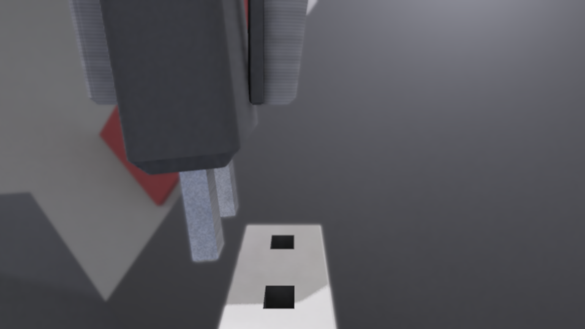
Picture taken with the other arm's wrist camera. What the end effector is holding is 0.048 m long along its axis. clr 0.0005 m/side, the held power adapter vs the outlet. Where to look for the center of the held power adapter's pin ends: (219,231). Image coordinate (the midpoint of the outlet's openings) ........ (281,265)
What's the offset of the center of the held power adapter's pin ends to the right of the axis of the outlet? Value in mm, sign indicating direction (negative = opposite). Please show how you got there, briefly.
Tip at (219,231), outlet at (281,265)
Gap along the axis ≈ 7.1 mm
Pushed straight in, it lands at (221,266)
Its miss has a component of 59.7 px left
Scale that way ≈ 5.27 px/mm
Offset = 59.7 / 5.27 = 11.3 mm
=> -11.3

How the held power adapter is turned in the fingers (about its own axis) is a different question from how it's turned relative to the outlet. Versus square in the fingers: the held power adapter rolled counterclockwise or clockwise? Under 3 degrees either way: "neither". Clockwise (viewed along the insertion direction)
clockwise

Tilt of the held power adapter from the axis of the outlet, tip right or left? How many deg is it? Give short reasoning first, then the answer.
Tip at (219,231)
30 mm back along its center line: (197,68)
If it were straight, that would be at (212,67)
The difference has a component of 16.7 px left
At about 5.9 px/mm, that's 16.7 / 5.9 = 2.8 mm
Its tail end leans asin(2.8 / 30) = 5° that way, so its tip points right
=> 5 degrees right

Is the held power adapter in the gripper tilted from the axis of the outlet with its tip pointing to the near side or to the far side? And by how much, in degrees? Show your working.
If it were straight, the held power adapter would be seen about 67° from end-on
It's seen about 72° from end-on
Its tail end leans 72 - 67 = 5° to the far side, so its tip points to the near side
=> 5 degrees to the near side
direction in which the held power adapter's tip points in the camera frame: [0.10, 0.98, 0.19]
